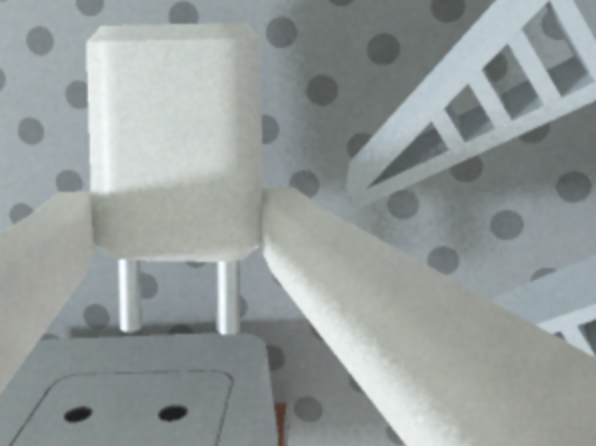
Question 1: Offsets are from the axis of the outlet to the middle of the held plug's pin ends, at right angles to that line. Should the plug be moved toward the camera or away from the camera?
toward the camera
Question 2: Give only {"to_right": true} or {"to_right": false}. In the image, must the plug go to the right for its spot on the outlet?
{"to_right": false}
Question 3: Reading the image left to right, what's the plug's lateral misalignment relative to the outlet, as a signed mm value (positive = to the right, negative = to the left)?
+12.9 mm
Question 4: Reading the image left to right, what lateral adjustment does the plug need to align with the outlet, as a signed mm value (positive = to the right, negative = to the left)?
-12.9 mm
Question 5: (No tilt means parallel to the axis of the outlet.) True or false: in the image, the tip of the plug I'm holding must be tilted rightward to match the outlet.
True
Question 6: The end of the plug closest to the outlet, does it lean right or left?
It leans left.
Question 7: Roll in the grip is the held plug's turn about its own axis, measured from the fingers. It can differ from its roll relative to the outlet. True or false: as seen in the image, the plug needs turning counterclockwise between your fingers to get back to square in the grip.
True
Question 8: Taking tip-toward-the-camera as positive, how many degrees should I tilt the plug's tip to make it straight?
-3.4 degrees
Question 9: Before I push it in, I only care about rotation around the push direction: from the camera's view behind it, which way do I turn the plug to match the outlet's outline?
Clockwise
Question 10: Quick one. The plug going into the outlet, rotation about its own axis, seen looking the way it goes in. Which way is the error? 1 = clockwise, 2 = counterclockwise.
2
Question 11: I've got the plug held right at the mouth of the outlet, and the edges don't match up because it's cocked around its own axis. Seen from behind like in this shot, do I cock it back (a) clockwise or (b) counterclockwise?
a
